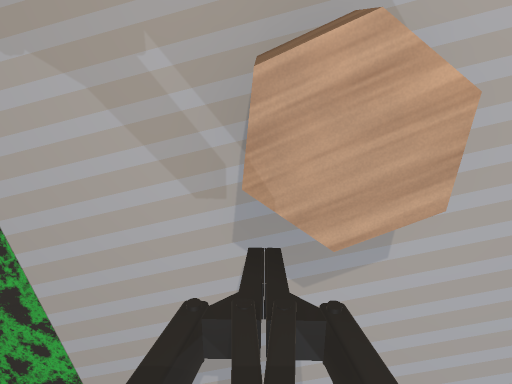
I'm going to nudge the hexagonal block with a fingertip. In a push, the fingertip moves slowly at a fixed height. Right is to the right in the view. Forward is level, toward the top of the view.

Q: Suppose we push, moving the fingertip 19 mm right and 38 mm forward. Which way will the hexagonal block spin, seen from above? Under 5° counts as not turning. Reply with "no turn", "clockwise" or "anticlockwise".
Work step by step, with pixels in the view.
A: The push goes from (264, 264) to (316, 174).
In the view, it goes mostly up.
The center of mass is at (344, 128).
The push's line passes through the center of mass.
Pushing up, through the center of mass, slides it with almost no turn.
Answer: no turn
